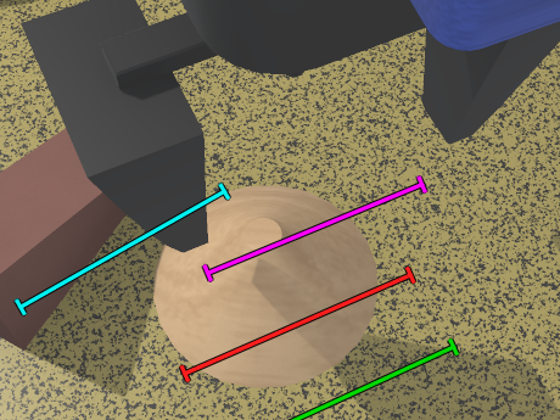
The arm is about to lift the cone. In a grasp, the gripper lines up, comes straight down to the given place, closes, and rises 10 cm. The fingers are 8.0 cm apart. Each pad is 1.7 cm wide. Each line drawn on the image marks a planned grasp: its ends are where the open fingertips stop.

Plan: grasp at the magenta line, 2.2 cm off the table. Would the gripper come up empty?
Yes
